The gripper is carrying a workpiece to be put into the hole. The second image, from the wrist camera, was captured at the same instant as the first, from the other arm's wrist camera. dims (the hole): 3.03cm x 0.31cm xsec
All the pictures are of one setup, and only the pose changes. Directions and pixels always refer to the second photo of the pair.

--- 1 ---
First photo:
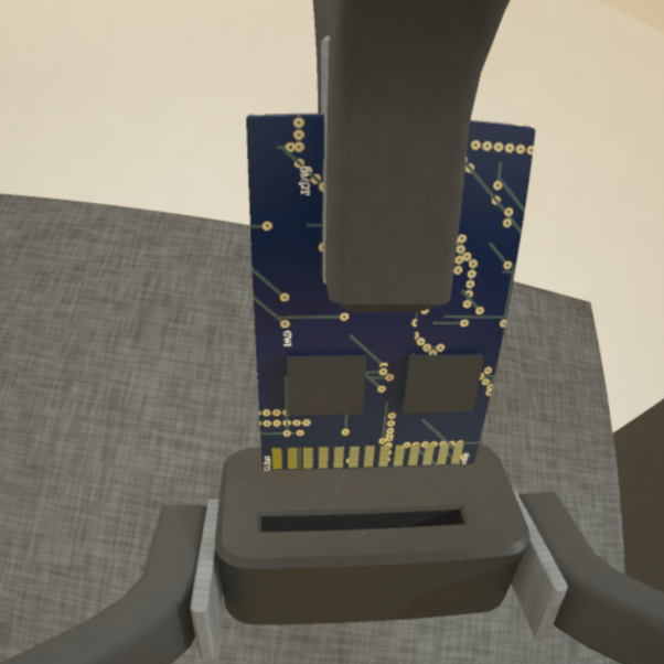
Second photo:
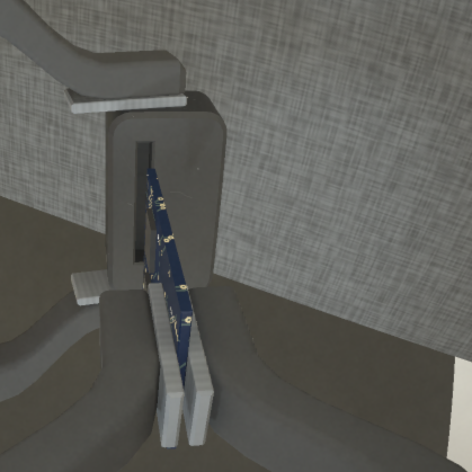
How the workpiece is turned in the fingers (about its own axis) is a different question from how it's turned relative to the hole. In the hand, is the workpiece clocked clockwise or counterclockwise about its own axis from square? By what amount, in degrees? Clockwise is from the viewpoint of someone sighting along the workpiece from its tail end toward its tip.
0°
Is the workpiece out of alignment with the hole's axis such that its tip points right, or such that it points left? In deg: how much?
0°
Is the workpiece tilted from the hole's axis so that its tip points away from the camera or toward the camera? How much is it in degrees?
0°
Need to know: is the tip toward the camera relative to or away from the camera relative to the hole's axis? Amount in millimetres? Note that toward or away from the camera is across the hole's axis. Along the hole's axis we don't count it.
0 mm
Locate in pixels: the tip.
(148, 231)
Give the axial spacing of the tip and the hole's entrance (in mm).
11 mm

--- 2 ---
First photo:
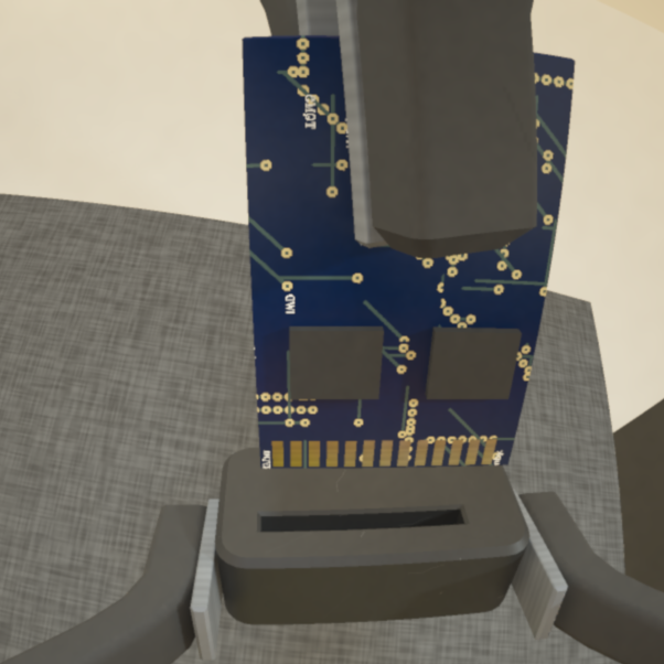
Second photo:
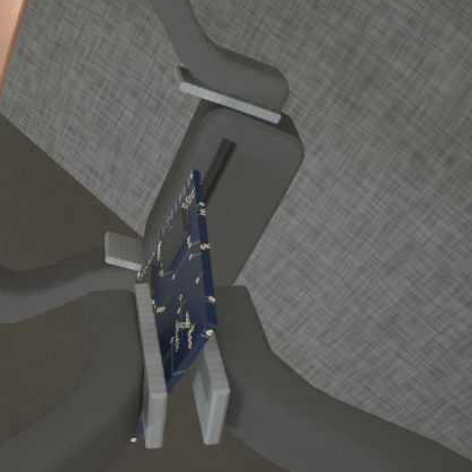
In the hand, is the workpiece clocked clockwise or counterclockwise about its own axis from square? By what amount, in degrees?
clockwise, 21°
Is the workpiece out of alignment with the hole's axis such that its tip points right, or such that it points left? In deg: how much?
left, 3°
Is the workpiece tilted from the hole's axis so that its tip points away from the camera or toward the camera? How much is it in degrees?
toward, 1°
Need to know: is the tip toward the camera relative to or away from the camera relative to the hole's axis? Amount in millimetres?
toward, 3 mm
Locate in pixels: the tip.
(166, 227)
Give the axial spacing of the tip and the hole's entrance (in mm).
19 mm
